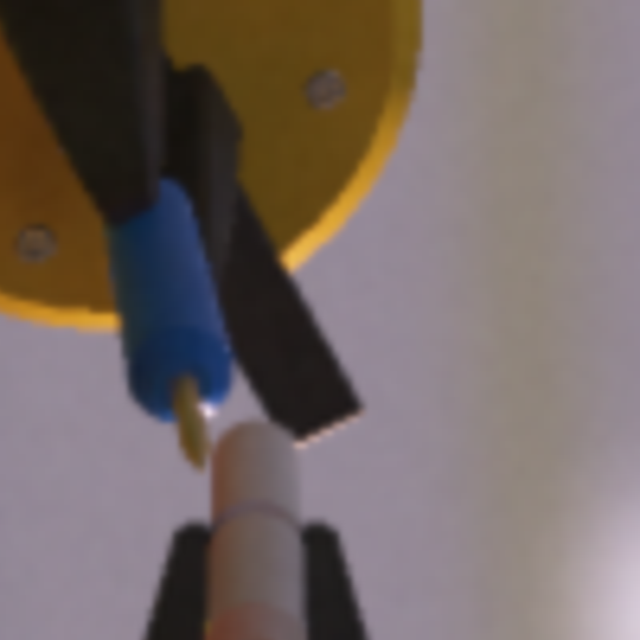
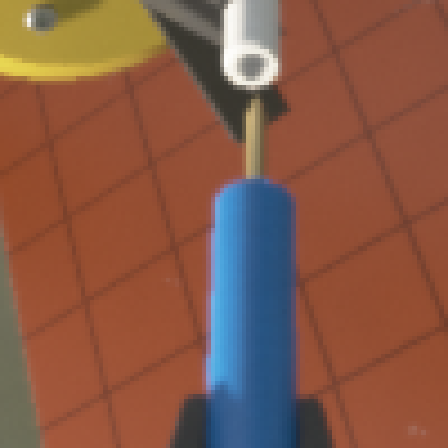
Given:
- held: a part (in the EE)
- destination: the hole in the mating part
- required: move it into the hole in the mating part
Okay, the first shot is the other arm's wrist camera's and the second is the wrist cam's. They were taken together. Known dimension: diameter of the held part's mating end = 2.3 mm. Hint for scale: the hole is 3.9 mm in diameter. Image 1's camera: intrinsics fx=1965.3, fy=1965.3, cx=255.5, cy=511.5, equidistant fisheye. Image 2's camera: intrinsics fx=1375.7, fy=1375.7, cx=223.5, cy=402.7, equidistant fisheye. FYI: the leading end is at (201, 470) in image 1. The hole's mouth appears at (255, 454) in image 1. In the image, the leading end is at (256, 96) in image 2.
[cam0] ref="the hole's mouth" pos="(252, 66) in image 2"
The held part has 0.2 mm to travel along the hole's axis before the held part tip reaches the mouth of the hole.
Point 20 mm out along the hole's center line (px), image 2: (250, 185)
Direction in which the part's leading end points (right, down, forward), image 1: [0.13, 0.49, -0.86]
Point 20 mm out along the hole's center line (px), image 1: (255, 325)
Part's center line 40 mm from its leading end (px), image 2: (252, 396)
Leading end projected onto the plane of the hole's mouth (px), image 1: (201, 471)
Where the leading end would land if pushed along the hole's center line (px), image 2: (256, 95)

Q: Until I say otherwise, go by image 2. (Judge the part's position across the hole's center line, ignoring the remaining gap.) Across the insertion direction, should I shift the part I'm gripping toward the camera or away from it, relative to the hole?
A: I should shift it toward the camera.

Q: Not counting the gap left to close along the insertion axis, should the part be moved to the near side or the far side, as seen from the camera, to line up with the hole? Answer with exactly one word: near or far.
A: near

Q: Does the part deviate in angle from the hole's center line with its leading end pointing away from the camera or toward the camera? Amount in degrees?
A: Toward, 8 degrees

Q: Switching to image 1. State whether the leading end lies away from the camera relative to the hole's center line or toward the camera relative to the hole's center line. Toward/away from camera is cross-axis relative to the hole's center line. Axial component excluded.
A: Away

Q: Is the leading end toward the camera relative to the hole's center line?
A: No
